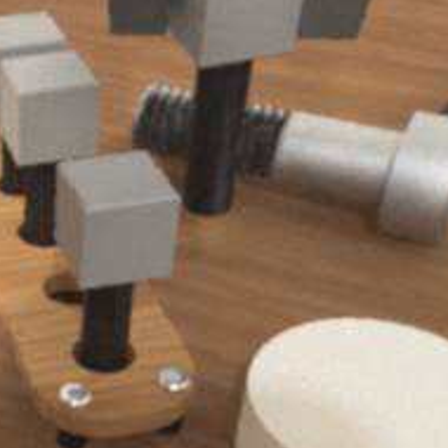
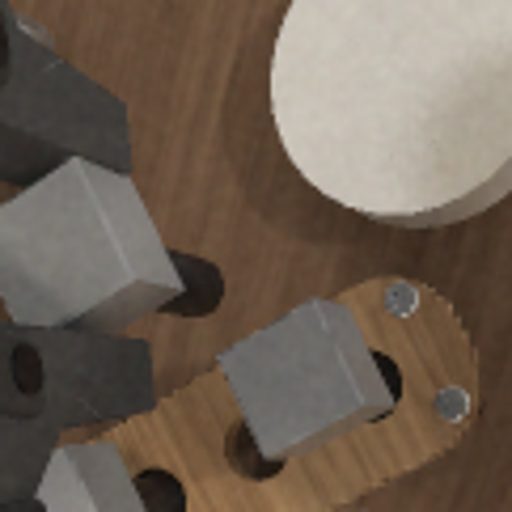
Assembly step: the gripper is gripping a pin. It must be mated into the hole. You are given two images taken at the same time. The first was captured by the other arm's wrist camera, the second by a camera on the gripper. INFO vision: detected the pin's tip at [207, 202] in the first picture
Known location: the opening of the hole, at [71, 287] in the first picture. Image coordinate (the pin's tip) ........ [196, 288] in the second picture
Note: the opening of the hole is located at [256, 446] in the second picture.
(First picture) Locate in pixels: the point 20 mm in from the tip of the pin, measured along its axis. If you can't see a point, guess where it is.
[220, 95]
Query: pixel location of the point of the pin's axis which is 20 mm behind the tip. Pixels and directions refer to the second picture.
[138, 274]
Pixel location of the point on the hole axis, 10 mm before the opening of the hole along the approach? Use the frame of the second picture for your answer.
[231, 448]
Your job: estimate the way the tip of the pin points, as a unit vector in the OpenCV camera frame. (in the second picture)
[0.37, -0.12, 0.92]
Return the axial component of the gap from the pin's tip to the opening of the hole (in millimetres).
20.7
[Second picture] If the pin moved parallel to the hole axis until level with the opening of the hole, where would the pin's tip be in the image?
[251, 301]
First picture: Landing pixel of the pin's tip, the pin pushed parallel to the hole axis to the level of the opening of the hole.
[192, 301]
